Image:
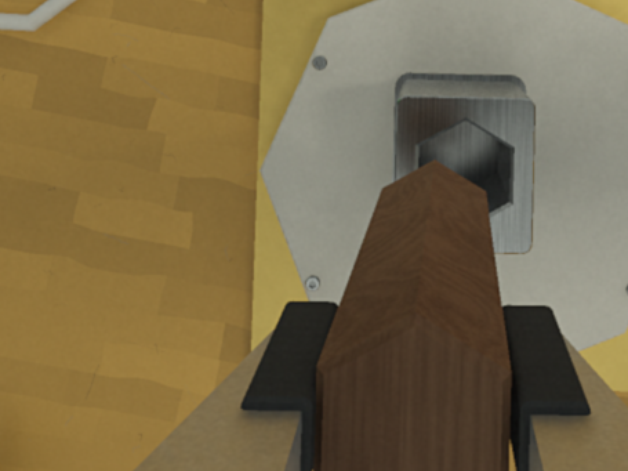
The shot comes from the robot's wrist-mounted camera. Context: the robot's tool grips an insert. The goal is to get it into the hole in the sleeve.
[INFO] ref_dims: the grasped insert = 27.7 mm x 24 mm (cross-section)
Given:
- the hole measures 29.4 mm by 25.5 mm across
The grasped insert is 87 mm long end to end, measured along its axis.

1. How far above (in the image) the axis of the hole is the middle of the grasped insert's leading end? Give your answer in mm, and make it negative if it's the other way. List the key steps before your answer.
Tip at (433, 218), hole at (464, 174)
Gap along the axis ≈ 33.4 mm
Pushed straight in, it lands at (432, 182)
Its miss has a component of 7.3 px down in the image
Scale that way ≈ 3.68 px/mm
Offset = 7.3 / 3.68 = 2.0 mm
Answer: -2.0
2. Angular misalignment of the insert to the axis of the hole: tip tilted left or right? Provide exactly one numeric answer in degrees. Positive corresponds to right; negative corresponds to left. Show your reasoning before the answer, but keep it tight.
Tip at (433, 218)
50 mm back along its center line: (424, 307)
If it were straight, that would be at (435, 307)
The difference has a component of 10.8 px left
At about 5.95 px/mm, that's 10.8 / 5.95 = 1.8 mm
Its rear end leans asin(1.8 / 50) = 2° that way, so its tip points right
Answer: 2
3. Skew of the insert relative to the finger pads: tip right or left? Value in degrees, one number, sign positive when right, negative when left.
2
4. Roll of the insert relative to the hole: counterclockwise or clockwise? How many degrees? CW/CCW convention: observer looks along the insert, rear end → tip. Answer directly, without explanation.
0 deg
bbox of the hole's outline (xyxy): [417, 124, 511, 225]
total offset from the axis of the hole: 9.0 mm
